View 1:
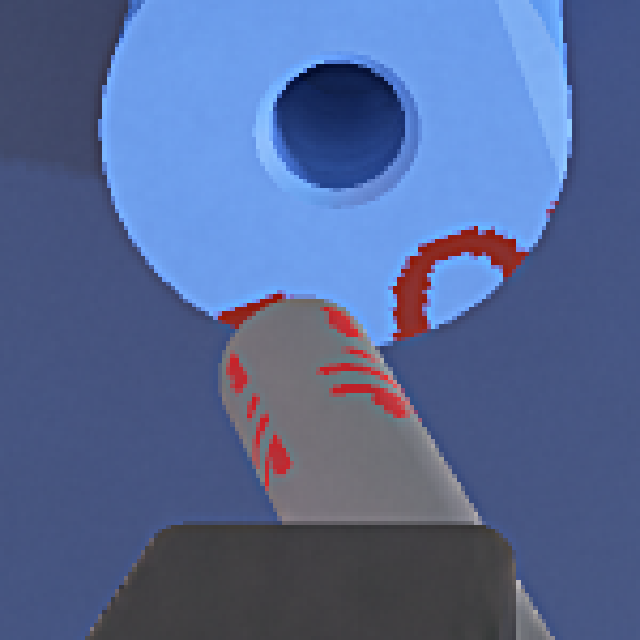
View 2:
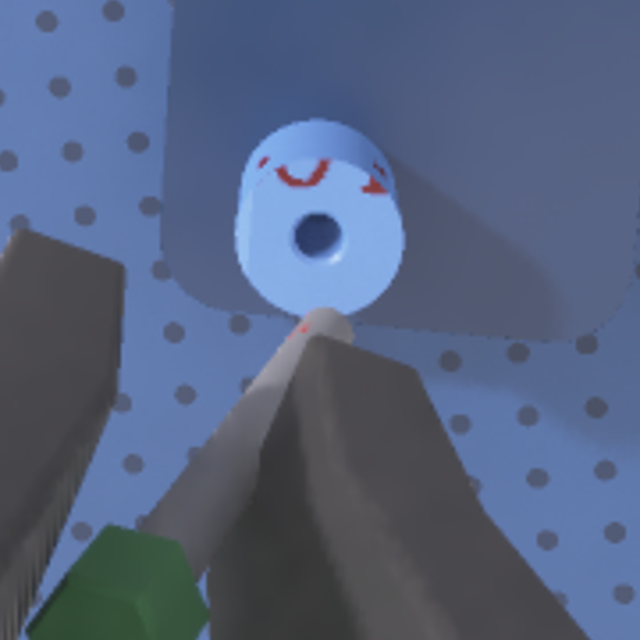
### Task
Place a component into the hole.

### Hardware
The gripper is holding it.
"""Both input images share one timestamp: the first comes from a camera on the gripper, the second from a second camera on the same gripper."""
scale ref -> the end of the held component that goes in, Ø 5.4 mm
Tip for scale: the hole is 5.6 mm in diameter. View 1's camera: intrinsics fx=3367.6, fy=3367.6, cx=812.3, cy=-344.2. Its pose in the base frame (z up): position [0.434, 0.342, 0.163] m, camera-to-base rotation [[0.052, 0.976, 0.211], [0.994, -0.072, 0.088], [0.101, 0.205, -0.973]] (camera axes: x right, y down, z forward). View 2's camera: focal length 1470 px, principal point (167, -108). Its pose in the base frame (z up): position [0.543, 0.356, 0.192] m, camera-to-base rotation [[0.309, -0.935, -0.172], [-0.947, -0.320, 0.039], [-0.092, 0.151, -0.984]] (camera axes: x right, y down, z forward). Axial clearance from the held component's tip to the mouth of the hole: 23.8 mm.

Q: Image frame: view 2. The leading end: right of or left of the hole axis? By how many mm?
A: Right, 0.6 mm
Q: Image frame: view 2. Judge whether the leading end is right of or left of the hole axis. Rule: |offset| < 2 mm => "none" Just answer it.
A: none
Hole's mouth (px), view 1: (337, 130)
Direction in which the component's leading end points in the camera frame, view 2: [0.33, -0.03, 0.94]
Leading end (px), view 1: (294, 366)
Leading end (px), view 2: (327, 332)
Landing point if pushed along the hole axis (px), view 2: (324, 240)
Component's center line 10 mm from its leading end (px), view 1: (363, 492)
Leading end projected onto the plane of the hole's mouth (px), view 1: (322, 131)
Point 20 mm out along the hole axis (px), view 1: (317, 322)
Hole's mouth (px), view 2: (318, 238)
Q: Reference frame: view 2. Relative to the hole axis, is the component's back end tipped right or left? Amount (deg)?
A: Left, 14 degrees
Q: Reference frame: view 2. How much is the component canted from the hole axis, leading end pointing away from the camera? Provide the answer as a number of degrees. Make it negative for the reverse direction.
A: +7
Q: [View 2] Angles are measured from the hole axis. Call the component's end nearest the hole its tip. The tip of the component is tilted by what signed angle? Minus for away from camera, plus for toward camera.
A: -7°
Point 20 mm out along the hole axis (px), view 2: (320, 313)
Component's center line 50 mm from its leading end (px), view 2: (161, 564)
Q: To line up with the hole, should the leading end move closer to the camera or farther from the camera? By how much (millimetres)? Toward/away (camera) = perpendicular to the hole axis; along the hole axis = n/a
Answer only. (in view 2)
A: Closer, 0.3 mm
